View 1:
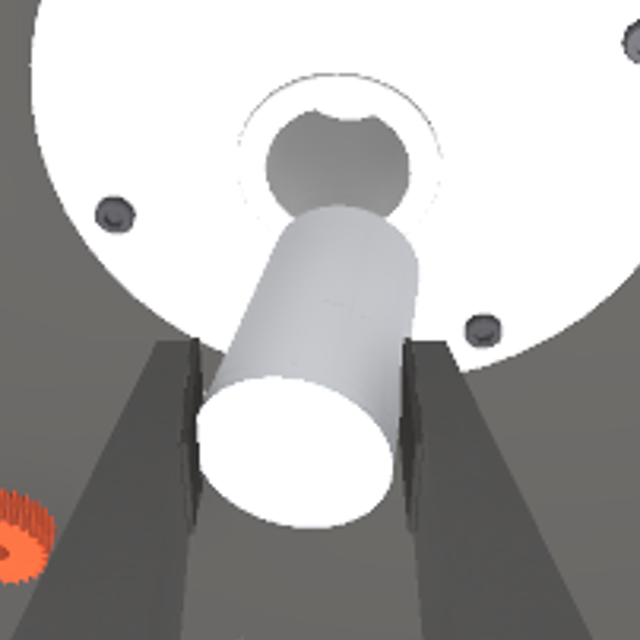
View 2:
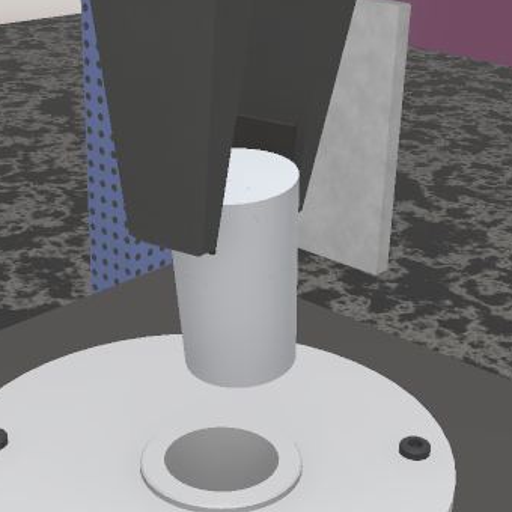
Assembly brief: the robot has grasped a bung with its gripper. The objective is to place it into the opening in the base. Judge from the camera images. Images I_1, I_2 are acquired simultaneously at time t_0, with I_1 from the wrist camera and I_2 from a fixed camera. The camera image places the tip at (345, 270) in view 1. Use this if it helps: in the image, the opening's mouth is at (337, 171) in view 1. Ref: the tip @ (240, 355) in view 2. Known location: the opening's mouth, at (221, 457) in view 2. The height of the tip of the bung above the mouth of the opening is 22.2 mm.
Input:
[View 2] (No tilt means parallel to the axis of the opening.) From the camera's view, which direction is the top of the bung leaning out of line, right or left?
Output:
Left
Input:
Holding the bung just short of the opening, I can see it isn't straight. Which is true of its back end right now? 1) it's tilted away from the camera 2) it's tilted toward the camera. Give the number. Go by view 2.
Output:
2
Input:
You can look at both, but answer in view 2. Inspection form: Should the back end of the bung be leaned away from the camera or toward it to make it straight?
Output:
The back end should be leaned 6° away from the camera.
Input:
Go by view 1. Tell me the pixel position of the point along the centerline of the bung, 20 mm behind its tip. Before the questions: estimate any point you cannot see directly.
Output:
(318, 361)
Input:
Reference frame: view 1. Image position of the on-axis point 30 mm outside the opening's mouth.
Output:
(325, 290)
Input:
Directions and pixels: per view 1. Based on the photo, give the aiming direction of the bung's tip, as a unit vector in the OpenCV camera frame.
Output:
[0.20, -0.60, 0.78]
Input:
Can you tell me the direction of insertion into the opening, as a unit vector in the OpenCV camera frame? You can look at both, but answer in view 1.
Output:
[0.08, -0.62, 0.78]
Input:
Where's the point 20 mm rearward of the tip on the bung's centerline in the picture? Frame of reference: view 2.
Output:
(235, 262)
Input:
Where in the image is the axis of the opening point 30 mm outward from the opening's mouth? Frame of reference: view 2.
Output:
(224, 319)
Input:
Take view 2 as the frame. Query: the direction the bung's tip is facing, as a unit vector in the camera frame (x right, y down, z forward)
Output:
[0.01, 0.87, 0.50]
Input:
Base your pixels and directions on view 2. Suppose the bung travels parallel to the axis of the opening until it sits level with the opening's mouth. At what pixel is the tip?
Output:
(237, 455)
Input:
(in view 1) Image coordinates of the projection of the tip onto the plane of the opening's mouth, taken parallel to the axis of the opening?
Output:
(352, 184)
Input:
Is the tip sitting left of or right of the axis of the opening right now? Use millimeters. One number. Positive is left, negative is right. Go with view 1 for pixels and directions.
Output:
-2.5
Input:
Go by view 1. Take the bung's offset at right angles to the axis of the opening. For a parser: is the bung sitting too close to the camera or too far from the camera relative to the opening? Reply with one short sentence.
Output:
It is too far from the camera.
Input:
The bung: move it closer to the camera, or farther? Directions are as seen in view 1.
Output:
Closer
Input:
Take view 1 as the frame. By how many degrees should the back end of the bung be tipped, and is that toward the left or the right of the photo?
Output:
7°, toward the right.
